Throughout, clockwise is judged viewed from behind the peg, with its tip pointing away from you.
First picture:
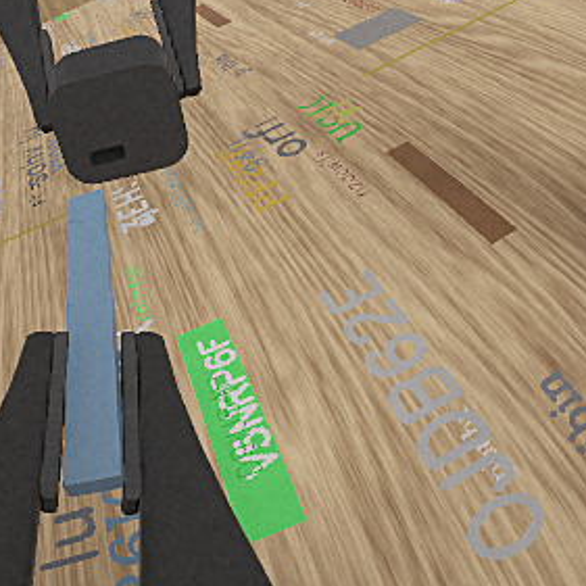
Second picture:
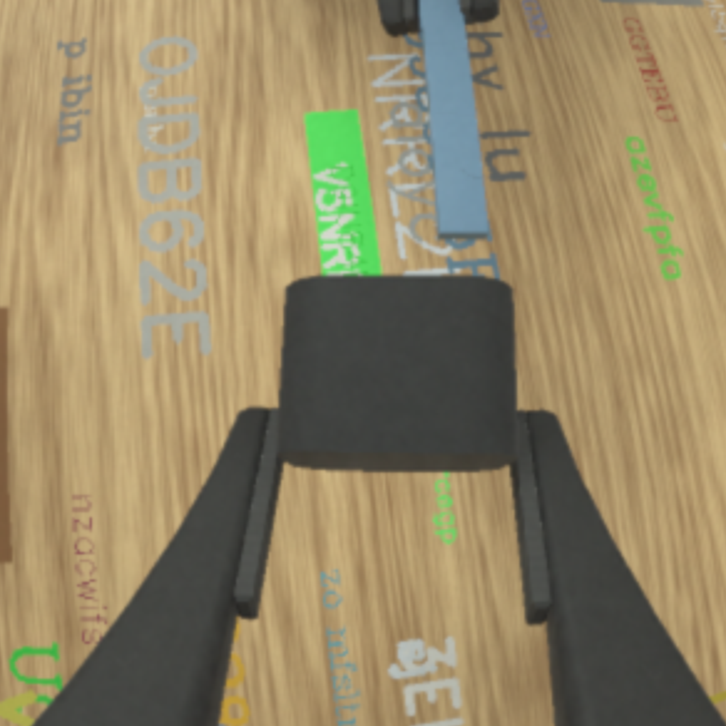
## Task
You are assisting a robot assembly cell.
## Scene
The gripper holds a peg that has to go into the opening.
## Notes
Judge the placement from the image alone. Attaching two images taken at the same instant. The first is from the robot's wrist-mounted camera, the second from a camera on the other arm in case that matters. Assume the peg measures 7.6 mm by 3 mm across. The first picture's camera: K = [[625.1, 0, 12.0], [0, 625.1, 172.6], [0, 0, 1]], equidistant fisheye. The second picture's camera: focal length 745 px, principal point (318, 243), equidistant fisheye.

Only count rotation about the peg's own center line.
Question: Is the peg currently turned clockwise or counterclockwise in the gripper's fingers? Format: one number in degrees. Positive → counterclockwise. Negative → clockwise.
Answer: 18.7
